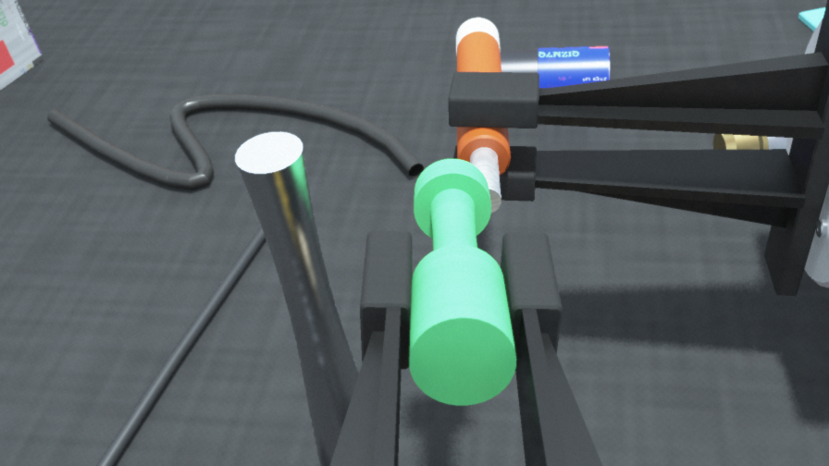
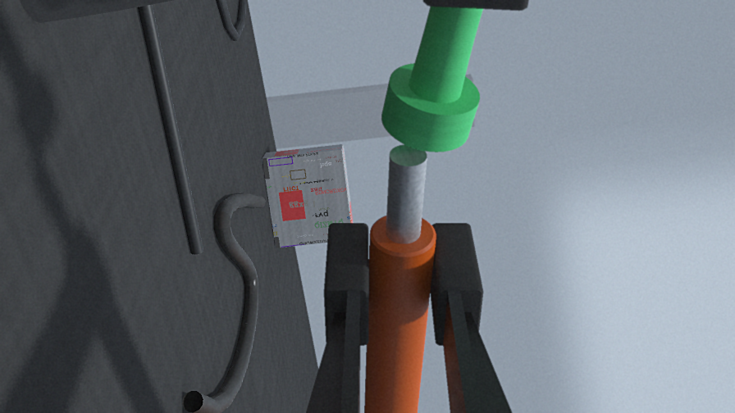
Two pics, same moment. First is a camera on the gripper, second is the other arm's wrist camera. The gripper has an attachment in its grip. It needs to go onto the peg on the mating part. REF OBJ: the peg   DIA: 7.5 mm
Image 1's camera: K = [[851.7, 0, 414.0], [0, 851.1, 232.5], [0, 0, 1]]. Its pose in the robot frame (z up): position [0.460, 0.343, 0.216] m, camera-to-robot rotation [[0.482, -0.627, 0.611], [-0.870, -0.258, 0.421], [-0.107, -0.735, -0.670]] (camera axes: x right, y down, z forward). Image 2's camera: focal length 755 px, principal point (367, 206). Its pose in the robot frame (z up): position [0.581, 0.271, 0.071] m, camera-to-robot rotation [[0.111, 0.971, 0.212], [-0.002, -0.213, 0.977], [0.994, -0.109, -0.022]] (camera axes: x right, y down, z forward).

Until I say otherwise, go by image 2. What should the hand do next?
Swing the attachment's rear end 8.6° left, pivoting on its leading end. Shift the attachment 3 mm left and 9 mm closer to the camera. Then push it straight on.
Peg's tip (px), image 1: (486, 201)
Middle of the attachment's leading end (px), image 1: (451, 193)
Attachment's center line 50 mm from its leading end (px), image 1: (458, 299)
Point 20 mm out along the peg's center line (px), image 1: (488, 249)
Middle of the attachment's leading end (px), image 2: (424, 125)
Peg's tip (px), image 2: (408, 155)
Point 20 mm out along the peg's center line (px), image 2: (414, 65)
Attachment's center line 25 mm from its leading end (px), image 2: (454, 15)
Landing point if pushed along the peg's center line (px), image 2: (424, 131)
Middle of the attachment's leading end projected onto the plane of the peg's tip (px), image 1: (451, 189)
